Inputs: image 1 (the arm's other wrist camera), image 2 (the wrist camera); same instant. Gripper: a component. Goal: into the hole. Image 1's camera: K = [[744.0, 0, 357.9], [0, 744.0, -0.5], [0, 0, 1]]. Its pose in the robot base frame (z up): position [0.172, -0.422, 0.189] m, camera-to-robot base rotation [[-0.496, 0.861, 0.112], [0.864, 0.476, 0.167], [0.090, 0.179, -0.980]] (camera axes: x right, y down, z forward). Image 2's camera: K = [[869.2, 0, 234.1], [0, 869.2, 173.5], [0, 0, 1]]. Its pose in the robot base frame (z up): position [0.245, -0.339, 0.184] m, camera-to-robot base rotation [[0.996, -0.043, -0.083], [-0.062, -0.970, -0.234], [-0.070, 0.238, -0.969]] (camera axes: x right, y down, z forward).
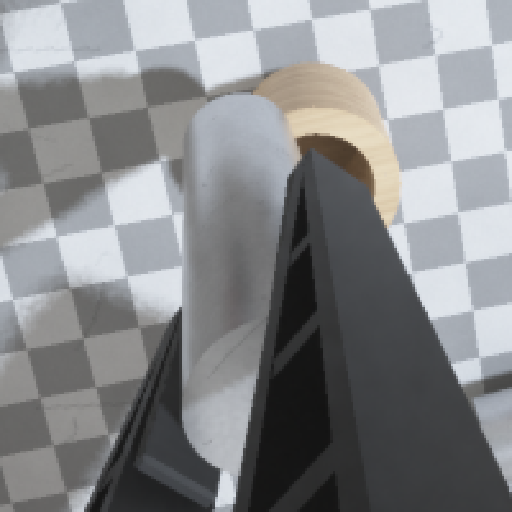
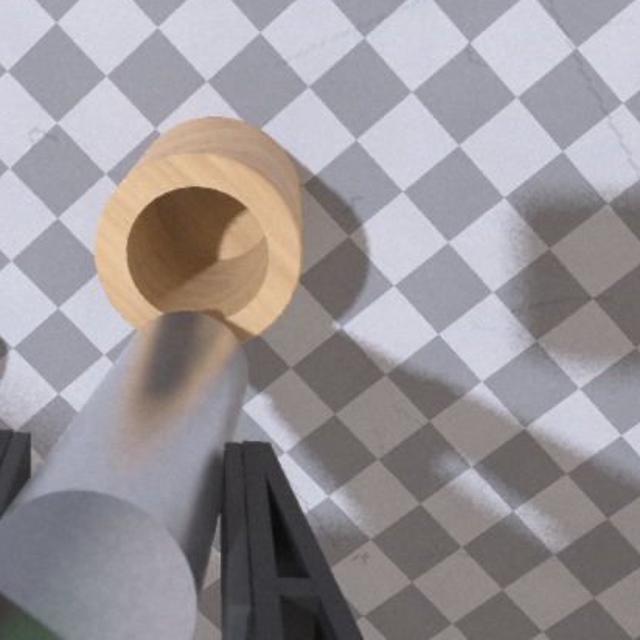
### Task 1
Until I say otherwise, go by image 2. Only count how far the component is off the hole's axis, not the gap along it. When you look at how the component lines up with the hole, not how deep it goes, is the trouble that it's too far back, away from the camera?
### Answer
Yes
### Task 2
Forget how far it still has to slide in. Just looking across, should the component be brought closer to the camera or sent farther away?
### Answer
closer
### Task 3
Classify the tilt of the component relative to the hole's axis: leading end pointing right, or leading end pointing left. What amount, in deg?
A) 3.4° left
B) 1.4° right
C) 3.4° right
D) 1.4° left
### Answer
C
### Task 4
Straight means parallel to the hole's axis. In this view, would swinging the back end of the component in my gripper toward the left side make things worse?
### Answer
Yes
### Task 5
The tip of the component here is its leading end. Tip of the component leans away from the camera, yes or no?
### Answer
Yes
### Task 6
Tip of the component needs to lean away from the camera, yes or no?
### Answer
No
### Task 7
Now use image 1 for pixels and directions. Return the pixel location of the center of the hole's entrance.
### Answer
[316, 189]
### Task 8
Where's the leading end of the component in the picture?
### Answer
[239, 144]
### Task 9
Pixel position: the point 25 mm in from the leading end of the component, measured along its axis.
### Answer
[249, 210]
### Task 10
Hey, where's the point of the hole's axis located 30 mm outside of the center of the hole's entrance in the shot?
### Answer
[323, 268]
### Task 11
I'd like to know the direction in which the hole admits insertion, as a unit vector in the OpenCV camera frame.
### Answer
[-0.09, -0.18, 0.98]
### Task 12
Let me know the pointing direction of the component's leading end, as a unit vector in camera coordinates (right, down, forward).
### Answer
[-0.22, -0.24, 0.95]
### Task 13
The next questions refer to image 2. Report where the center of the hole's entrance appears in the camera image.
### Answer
[197, 256]
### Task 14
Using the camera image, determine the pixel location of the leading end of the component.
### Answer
[185, 372]
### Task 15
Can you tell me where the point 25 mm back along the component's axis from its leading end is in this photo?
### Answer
[159, 430]
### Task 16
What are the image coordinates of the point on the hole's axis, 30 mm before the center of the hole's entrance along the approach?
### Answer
[172, 330]
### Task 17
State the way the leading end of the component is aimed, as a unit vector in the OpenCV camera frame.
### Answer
[0.09, -0.09, 0.99]
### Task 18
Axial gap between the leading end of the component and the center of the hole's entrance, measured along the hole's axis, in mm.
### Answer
4.4 mm
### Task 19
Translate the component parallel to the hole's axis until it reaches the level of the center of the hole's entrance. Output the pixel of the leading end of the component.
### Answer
[188, 360]
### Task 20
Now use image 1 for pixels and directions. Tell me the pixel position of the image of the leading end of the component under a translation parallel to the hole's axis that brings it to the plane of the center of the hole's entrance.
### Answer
[240, 136]
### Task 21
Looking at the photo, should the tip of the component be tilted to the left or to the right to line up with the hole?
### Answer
To the right.
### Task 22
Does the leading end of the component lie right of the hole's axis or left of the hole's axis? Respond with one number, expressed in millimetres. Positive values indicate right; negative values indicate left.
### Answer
-15.6
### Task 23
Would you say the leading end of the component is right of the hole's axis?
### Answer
No
